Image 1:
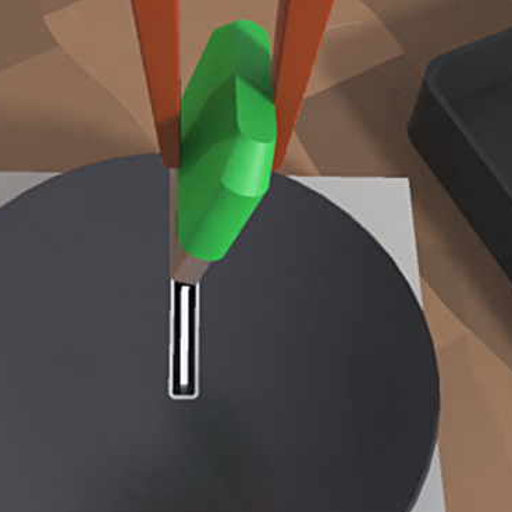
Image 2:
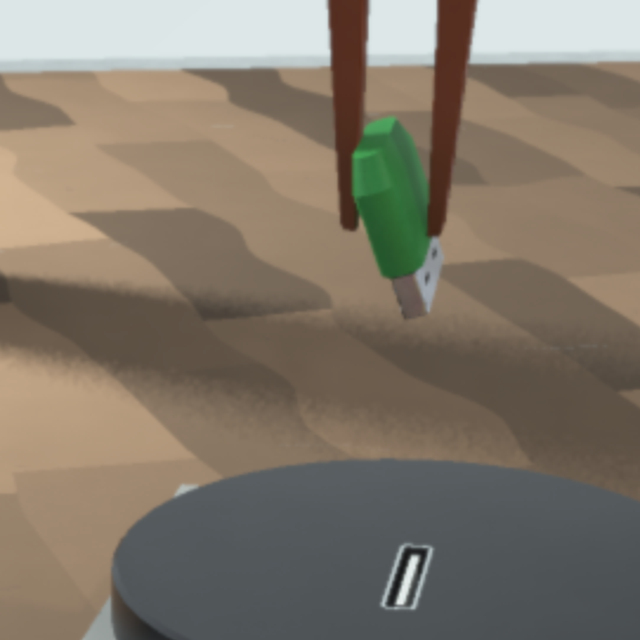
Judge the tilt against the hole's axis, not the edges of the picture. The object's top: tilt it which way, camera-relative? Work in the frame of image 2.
Away from the camera.
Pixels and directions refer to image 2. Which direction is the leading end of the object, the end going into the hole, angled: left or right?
right
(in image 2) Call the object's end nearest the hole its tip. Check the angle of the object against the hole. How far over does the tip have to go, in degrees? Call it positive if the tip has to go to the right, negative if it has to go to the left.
-20°
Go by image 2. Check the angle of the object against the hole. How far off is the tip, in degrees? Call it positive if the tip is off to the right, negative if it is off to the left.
+20°
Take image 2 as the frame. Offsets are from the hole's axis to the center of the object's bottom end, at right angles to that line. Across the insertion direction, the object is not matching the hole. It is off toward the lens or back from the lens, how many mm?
Back from the lens, 5 mm.
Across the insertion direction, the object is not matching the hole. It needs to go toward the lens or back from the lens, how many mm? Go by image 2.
Toward the lens, 5 mm.
